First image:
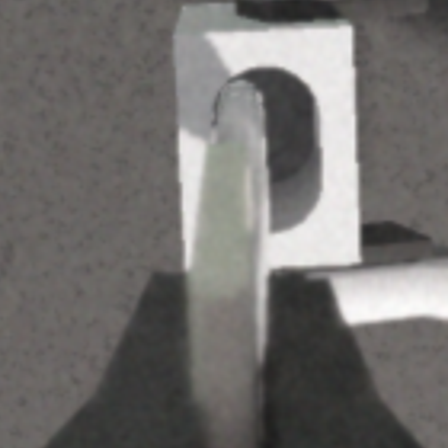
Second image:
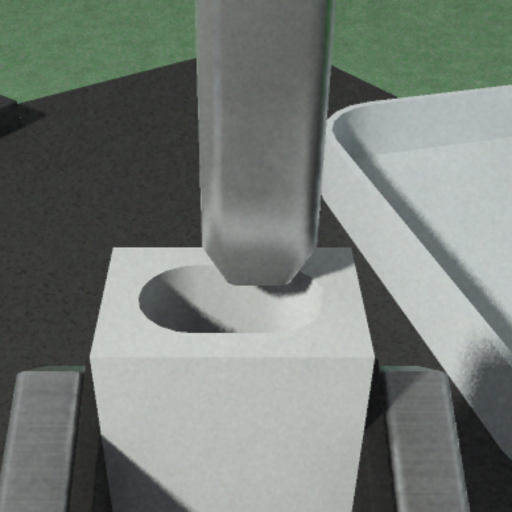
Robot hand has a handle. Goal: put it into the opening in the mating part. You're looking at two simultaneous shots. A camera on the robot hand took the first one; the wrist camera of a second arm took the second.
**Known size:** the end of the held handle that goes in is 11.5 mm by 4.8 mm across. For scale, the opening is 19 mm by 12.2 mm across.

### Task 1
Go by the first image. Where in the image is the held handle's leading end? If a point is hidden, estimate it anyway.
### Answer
(242,128)
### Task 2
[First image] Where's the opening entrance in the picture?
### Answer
(267,150)
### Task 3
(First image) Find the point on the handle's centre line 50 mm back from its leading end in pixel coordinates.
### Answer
(241,207)
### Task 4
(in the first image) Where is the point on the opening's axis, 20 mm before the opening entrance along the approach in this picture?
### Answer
(269,180)
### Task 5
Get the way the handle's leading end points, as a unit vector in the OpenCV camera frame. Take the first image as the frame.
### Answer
[-0.01, -0.27, 0.96]
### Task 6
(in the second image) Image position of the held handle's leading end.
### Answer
(258,278)
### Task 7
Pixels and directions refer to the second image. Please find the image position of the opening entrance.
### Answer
(232,297)
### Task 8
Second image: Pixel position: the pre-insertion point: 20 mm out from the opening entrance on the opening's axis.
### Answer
(232,101)
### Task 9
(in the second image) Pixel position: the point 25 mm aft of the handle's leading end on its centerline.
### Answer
(264,23)
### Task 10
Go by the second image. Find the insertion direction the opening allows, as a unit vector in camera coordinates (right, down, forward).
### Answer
[0.00, 0.75, 0.66]
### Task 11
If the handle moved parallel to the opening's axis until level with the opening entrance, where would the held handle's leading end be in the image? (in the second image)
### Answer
(258,282)
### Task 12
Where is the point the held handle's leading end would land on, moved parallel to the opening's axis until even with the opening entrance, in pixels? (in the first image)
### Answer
(242,127)
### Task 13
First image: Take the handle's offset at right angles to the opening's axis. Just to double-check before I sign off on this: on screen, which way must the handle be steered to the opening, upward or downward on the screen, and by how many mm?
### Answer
Downward, 2.6 mm
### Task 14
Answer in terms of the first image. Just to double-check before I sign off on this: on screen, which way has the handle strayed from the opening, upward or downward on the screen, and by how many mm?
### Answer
Upward, 2.6 mm
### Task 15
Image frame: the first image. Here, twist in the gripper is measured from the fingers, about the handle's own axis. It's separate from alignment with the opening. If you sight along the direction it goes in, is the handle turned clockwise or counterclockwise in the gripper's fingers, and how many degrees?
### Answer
Counterclockwise, 4 degrees
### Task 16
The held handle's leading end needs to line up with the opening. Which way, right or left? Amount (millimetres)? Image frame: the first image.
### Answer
Right, 2.8 mm
